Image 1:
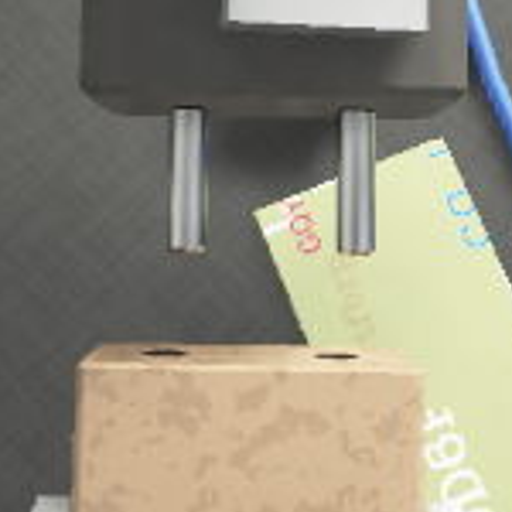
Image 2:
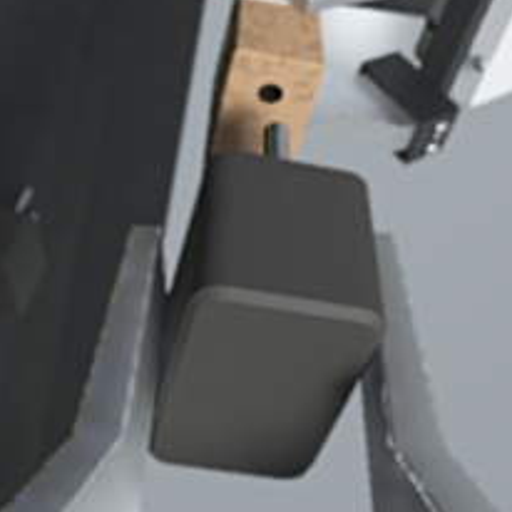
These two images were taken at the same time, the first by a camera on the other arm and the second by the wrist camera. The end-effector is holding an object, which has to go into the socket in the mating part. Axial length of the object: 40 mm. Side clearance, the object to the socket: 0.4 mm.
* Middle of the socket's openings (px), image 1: [250, 354]
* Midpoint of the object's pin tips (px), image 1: [270, 253]
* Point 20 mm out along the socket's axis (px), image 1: [252, 175]
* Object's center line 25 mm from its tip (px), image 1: [272, 33]
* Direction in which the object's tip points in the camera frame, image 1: [-0.01, 0.99, -0.11]
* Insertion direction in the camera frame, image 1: [-0.01, 0.99, -0.11]
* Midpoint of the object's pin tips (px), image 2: [263, 167]
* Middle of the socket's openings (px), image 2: [259, 130]
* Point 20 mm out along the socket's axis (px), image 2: [256, 214]
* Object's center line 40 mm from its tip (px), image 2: [256, 399]
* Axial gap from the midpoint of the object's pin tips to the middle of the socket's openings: 11.2 mm
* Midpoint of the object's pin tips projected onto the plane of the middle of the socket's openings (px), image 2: [264, 122]
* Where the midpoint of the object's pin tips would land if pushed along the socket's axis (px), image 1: [269, 355]
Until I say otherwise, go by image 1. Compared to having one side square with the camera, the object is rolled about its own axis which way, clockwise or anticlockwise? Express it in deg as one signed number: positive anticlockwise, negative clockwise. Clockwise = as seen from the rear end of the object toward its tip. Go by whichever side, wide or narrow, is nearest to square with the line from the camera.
0
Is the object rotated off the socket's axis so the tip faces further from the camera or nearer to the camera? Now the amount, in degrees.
0 degrees
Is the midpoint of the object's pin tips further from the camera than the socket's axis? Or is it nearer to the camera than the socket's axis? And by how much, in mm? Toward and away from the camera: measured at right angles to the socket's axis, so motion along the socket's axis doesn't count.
Nearer, 0.5 mm
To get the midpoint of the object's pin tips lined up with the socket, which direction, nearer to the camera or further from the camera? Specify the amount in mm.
Further, 0.5 mm
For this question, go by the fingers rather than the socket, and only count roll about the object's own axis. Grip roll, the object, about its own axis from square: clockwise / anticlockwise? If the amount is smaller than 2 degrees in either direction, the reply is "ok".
Clockwise
